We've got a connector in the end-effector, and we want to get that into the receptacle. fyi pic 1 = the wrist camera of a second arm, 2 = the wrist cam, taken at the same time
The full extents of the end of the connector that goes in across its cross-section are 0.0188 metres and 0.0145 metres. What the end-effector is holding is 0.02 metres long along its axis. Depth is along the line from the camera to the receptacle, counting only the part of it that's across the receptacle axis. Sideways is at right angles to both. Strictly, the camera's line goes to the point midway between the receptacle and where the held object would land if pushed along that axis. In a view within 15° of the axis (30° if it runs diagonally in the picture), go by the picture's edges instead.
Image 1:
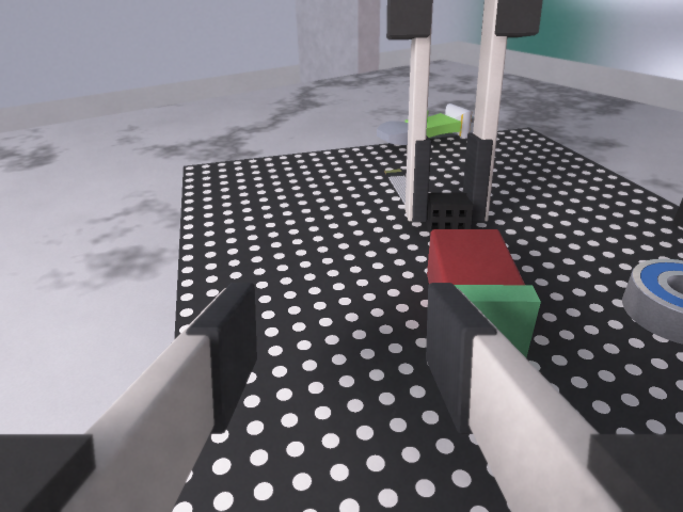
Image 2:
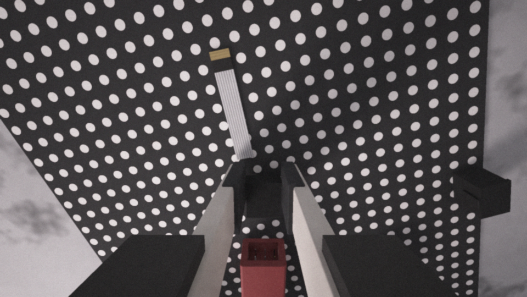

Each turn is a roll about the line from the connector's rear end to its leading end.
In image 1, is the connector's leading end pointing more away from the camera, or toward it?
toward
